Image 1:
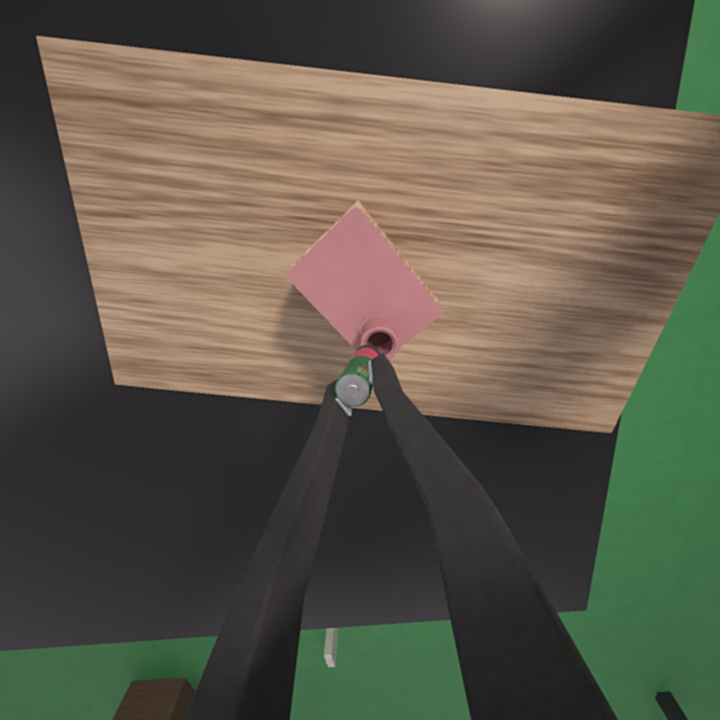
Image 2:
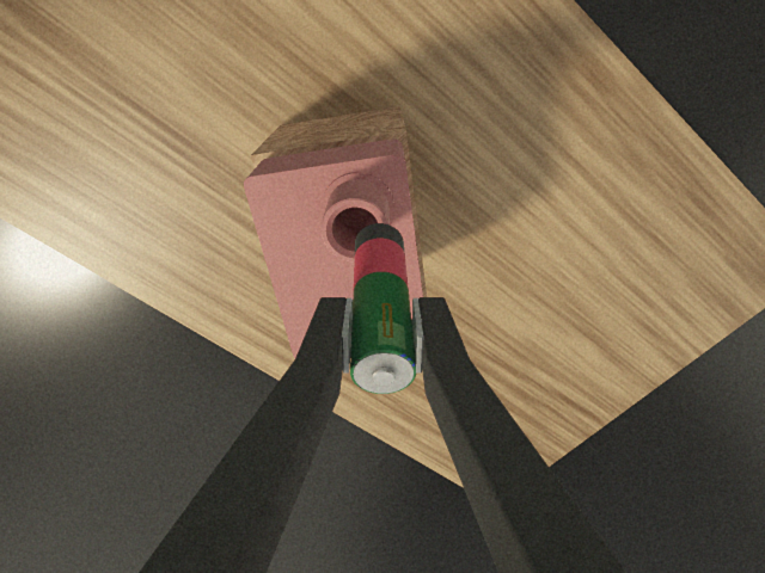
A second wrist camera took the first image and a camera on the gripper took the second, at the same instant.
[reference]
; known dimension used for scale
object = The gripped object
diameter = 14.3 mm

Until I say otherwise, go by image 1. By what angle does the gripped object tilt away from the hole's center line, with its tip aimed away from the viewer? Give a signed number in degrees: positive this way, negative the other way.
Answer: +9
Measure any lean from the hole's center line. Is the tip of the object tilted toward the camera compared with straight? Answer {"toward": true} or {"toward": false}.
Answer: {"toward": false}
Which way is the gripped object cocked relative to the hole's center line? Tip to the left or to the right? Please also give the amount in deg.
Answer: right, 6°
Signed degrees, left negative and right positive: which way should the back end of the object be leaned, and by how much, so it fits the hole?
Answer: +6°
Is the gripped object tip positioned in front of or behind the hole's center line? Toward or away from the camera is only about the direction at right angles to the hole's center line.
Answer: behind
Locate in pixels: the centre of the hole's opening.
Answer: (379, 345)
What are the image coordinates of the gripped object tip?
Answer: (367, 357)
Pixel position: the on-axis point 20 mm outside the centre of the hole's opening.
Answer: (380, 360)
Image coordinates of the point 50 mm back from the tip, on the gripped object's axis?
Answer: (352, 390)
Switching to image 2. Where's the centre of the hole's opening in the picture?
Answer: (355, 231)
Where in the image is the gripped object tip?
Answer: (379, 243)
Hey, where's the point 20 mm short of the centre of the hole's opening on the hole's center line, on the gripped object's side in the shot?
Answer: (352, 259)
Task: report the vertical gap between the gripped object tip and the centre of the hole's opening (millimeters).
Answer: 8.1 mm
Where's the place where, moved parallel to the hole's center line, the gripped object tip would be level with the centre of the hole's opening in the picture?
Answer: (379, 232)
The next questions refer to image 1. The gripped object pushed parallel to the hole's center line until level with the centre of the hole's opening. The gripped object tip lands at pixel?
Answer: (367, 351)
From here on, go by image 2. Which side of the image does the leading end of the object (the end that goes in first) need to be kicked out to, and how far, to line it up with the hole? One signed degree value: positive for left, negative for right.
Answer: -2°
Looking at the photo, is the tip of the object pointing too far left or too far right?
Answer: It's pointing too far left.
